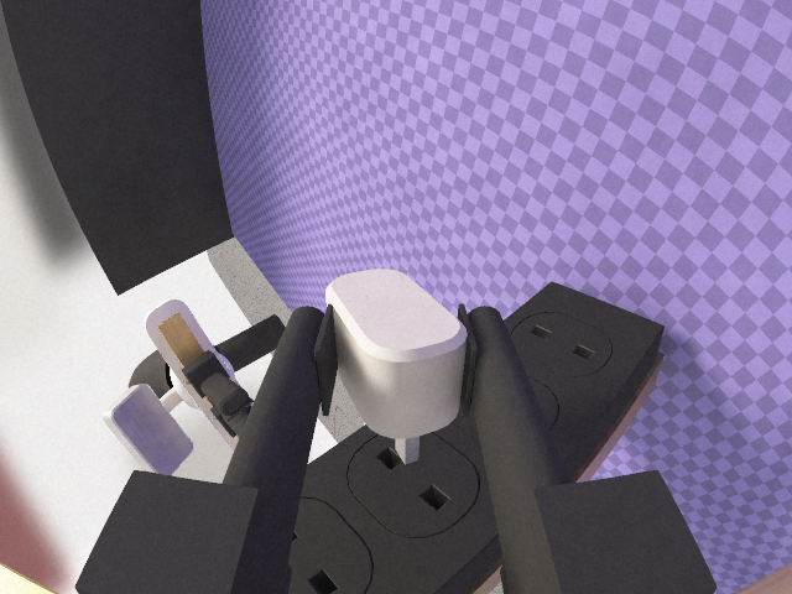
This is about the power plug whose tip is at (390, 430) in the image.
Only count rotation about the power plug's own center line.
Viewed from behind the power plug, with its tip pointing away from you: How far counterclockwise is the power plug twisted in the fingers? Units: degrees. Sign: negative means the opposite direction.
24
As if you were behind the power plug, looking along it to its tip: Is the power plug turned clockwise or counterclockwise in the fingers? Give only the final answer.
counterclockwise
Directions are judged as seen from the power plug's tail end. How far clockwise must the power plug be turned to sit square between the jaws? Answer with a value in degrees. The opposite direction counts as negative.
24
